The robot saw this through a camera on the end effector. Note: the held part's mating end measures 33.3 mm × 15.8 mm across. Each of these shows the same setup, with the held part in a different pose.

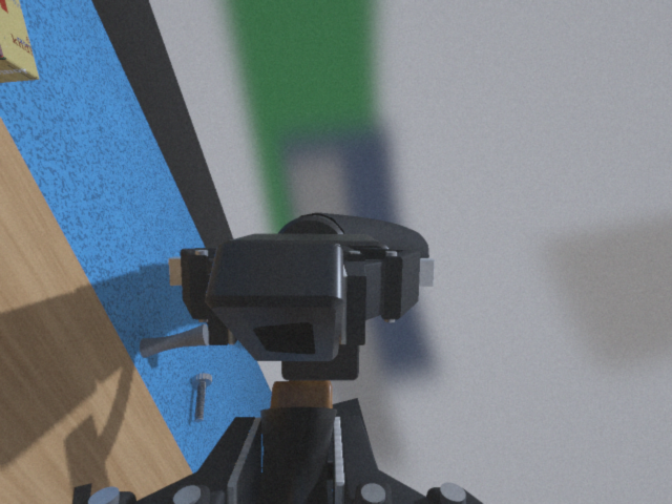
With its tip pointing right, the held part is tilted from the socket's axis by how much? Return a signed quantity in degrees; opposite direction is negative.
0
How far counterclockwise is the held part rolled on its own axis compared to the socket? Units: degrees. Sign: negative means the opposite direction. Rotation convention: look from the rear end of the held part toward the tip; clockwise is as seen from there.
-9
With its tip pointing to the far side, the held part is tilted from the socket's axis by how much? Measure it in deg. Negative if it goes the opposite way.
-3
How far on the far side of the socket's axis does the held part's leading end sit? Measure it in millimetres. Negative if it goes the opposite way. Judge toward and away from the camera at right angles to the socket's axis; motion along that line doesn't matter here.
8
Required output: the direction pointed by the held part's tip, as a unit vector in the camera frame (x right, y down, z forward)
[0.00, -0.88, 0.48]

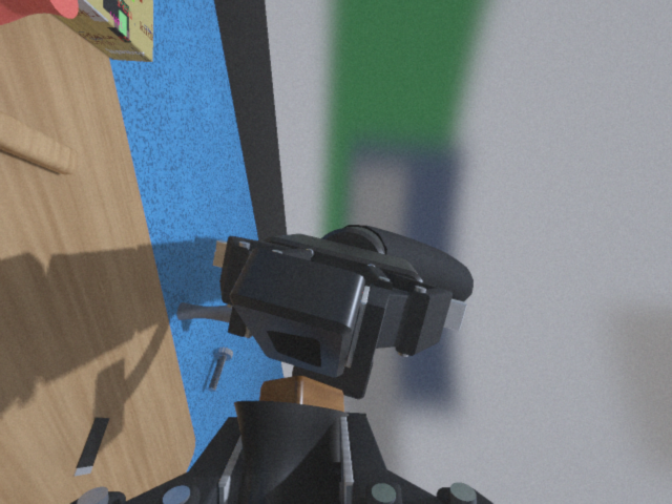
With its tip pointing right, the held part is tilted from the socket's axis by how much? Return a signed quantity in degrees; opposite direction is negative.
-16
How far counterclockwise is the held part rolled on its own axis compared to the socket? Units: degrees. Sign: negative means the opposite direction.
23
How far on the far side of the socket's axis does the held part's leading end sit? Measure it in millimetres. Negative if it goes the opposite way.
3
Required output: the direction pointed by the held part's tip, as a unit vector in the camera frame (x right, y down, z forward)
[-0.01, -0.85, 0.52]

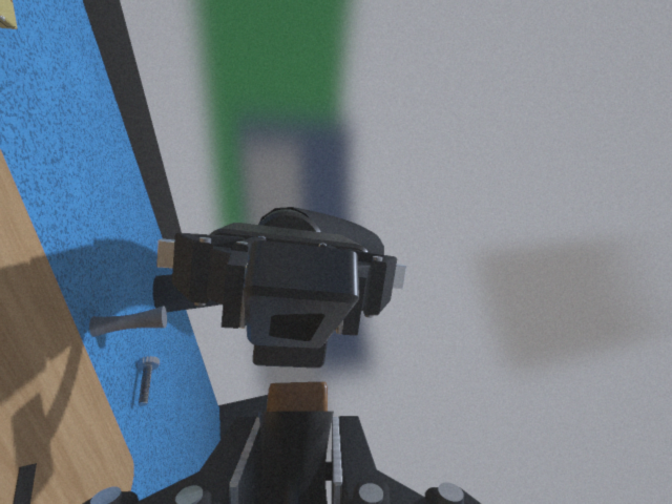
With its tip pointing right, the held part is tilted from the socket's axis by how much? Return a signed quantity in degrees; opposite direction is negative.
-1
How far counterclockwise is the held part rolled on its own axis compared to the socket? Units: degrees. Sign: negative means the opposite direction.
6
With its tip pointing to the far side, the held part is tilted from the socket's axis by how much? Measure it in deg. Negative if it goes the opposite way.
-3
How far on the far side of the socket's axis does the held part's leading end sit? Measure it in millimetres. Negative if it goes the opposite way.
-4
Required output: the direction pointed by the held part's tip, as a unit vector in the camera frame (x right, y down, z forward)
[-0.01, -0.89, 0.46]

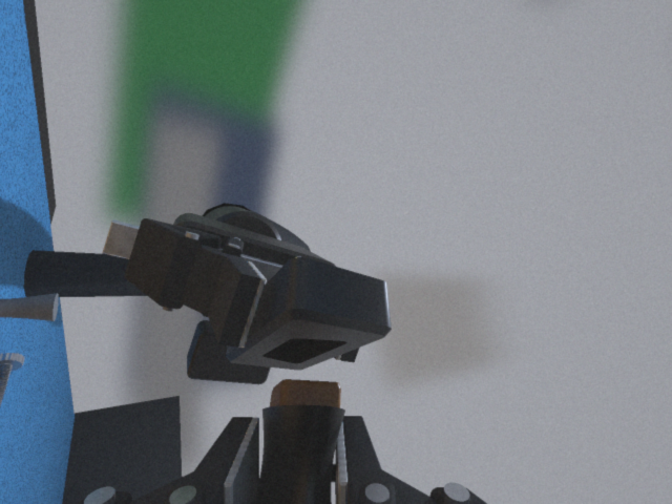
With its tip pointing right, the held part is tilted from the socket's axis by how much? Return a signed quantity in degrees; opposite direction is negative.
3
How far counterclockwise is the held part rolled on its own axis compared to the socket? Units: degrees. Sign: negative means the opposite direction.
15
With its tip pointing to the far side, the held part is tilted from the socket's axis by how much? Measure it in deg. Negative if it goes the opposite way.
-2
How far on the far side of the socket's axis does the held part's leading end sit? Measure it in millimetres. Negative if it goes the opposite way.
1
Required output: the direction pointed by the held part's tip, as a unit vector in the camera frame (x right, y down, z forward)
[0.05, -0.86, 0.50]

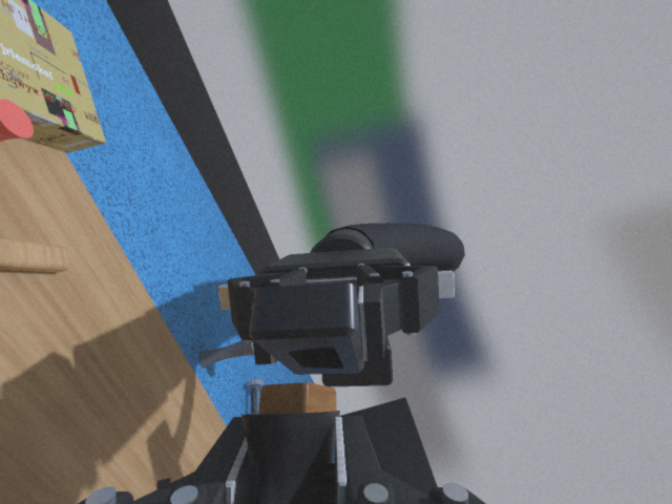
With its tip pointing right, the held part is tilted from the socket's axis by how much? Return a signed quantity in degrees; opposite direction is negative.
-1
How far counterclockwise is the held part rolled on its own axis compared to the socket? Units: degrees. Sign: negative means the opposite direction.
6
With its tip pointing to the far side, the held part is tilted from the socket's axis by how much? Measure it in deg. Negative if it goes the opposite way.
-5
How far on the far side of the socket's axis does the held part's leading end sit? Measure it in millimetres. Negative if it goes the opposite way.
-14
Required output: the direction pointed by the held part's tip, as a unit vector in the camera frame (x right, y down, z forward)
[-0.02, -0.89, 0.45]

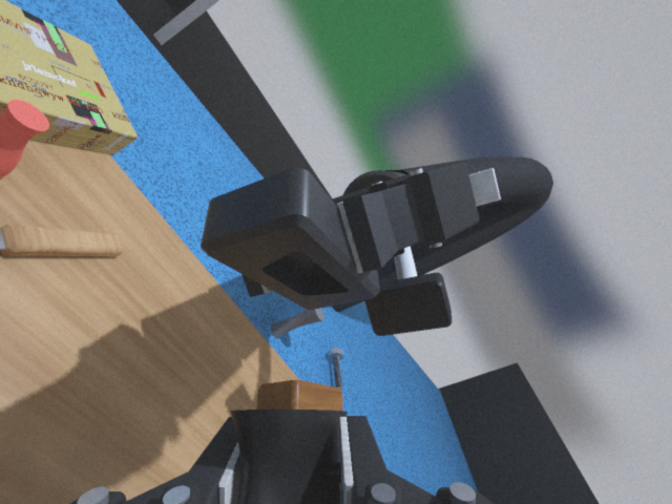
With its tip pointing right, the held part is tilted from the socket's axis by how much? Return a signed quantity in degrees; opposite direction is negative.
0
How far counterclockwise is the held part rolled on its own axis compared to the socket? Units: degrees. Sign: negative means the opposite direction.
-3
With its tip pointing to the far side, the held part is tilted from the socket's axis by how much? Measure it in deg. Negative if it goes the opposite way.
0
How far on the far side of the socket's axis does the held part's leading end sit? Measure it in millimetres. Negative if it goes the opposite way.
14
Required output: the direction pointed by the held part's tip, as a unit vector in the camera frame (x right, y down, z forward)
[-0.03, -0.88, 0.48]

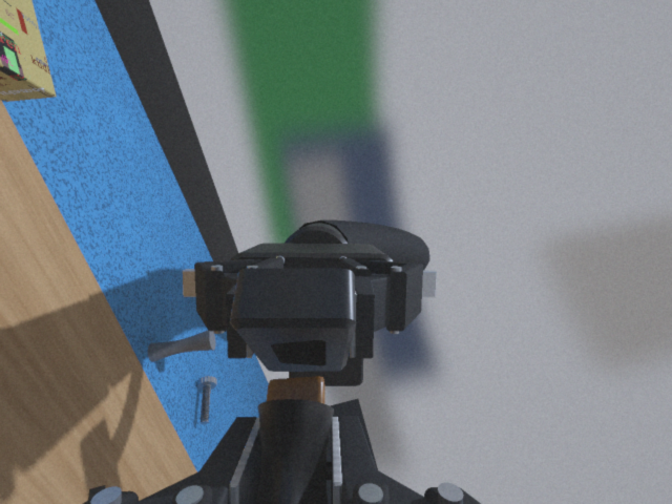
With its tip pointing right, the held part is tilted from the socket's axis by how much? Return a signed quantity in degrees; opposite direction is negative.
0
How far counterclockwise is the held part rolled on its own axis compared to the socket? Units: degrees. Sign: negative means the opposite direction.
0
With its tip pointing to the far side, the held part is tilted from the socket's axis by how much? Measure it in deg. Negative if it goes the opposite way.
0
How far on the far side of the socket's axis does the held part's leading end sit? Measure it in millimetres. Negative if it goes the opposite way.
0
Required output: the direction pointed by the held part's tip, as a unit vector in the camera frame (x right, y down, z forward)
[-0.01, -0.85, 0.52]

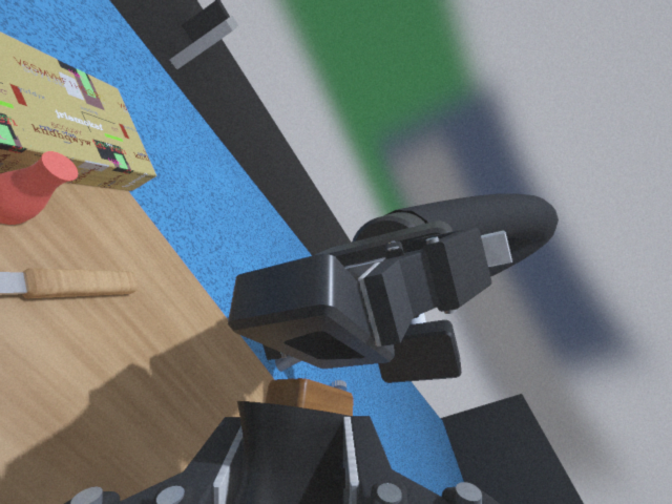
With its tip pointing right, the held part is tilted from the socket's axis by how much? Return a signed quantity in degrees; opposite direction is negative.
5
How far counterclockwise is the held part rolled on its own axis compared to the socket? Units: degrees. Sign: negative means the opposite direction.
1
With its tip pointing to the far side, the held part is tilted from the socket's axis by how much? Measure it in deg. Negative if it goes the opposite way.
-3
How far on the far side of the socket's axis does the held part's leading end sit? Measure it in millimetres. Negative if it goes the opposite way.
2
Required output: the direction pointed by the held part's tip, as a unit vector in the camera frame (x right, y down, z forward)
[0.08, -0.87, 0.49]
